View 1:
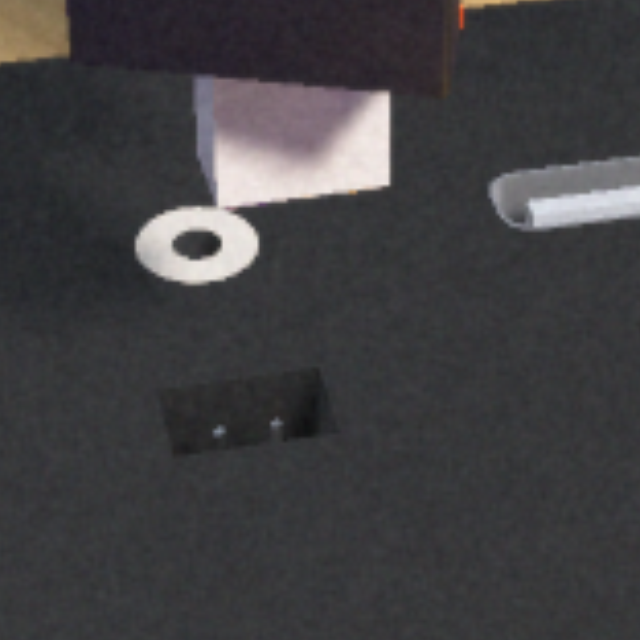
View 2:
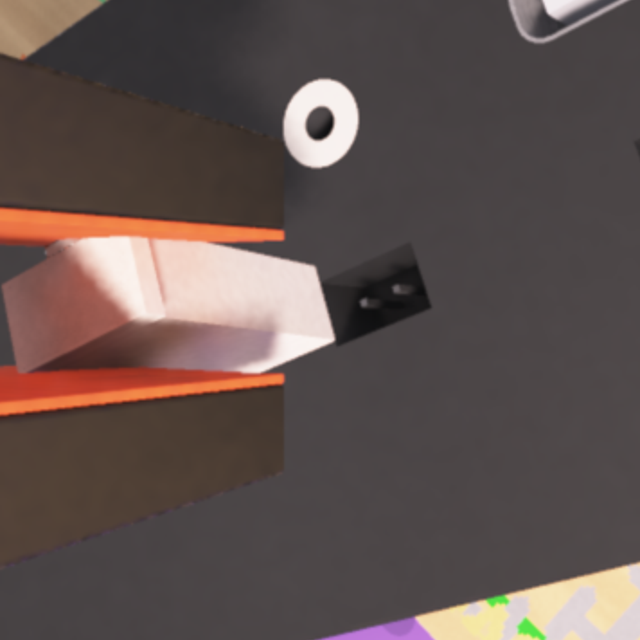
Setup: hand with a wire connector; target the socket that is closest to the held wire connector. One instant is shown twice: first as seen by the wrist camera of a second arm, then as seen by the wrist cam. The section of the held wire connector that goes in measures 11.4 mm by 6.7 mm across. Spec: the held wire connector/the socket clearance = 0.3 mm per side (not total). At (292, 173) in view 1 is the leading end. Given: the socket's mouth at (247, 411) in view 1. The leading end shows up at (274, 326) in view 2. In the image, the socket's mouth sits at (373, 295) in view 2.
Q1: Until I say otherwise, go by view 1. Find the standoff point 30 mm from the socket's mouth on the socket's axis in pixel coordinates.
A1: (240, 61)
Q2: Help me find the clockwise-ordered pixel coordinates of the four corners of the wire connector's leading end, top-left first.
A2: (197, 158), (364, 136), (389, 189), (217, 212)
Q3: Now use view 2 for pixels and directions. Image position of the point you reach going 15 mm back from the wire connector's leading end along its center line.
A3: (161, 311)
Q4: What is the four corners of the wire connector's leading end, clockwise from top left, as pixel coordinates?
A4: (216, 314), (316, 267), (336, 340), (233, 384)
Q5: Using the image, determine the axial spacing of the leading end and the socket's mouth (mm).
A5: 24.1
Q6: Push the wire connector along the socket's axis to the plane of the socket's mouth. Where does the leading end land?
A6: (406, 331)
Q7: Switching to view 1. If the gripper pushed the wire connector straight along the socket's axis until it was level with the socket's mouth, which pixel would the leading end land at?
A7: (294, 451)
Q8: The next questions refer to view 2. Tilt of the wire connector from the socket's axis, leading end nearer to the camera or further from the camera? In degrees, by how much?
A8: 1° nearer
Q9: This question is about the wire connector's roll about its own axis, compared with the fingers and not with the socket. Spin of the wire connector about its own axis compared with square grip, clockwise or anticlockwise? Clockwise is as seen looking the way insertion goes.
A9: Anticlockwise
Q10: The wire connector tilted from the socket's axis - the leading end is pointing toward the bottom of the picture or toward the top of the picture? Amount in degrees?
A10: 3° down
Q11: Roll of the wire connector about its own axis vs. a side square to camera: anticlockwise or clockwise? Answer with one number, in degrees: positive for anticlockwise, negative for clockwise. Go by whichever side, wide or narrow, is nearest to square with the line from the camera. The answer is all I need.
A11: 27
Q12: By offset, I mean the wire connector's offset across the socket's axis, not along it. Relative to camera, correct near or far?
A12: Far
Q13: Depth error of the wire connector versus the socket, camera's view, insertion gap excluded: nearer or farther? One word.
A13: nearer
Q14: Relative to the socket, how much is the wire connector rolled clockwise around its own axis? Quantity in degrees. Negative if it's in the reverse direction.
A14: -1
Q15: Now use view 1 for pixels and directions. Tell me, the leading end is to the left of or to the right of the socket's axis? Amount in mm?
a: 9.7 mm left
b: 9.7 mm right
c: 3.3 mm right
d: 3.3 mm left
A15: c
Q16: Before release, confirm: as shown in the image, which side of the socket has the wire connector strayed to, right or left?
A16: Right
